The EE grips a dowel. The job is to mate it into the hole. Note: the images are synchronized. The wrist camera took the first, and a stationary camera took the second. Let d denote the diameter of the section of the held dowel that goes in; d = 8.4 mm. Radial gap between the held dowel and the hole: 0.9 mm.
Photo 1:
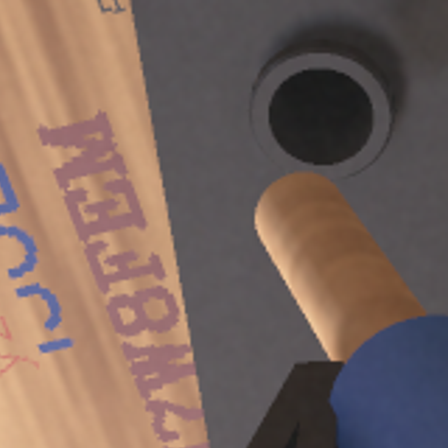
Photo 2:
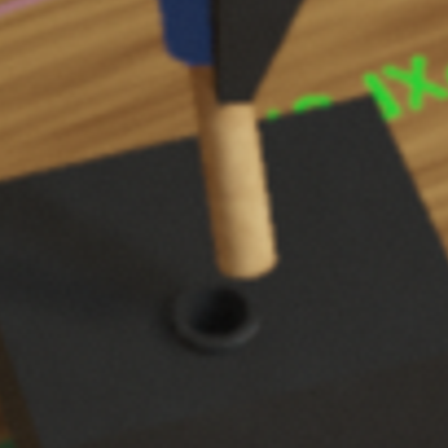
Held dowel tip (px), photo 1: (300, 214)
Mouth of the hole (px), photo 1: (321, 117)
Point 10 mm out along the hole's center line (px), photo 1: (314, 160)
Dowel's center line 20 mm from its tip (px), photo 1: (359, 306)
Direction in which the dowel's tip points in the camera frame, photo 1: [-0.32, -0.37, 0.88]
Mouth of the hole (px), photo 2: (215, 311)
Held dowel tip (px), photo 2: (246, 262)
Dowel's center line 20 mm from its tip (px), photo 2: (229, 145)
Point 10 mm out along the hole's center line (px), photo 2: (214, 268)
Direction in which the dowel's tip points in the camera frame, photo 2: [0.12, 0.80, 0.59]
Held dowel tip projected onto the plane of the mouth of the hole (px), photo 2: (247, 312)
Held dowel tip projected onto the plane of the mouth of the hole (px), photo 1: (309, 161)

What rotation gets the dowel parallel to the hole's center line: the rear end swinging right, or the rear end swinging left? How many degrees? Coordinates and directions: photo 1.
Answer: 17° left

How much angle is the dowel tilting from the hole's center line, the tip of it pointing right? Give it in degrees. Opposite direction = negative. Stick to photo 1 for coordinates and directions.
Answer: -17

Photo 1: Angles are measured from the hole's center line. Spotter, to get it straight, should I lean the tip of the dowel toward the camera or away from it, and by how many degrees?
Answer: Toward the camera, 6°

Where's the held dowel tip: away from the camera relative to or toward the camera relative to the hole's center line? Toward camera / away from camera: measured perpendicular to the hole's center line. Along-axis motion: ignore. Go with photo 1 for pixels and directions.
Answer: Away

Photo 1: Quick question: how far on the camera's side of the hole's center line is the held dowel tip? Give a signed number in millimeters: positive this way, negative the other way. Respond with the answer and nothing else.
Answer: -5

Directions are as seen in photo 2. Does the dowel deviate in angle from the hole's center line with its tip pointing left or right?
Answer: Right

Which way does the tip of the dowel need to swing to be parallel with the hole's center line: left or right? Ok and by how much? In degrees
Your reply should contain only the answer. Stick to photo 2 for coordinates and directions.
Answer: 6° left
